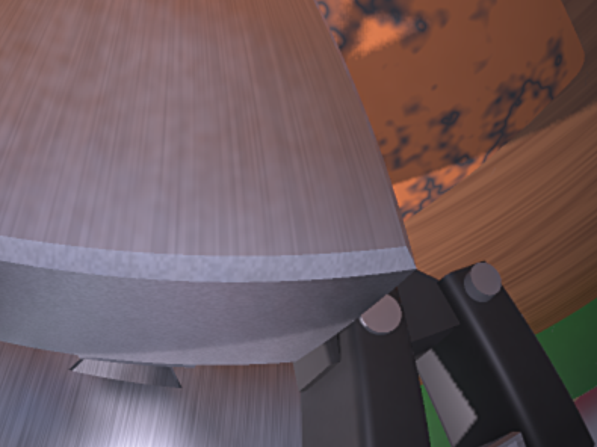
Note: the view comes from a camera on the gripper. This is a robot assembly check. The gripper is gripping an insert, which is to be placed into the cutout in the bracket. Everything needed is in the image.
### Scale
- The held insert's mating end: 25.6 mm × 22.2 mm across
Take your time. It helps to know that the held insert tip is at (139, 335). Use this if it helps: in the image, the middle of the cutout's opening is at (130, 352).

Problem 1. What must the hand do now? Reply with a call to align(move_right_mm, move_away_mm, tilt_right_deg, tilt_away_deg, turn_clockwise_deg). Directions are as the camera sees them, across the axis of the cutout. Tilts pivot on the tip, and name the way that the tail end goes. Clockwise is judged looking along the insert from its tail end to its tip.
align(-2.3, 1.7, 1, 7, 4)

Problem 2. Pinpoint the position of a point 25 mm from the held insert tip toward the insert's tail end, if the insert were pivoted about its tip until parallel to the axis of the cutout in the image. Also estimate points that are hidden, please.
(141, 288)

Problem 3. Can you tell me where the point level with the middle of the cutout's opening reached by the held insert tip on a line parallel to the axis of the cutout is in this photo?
(138, 357)
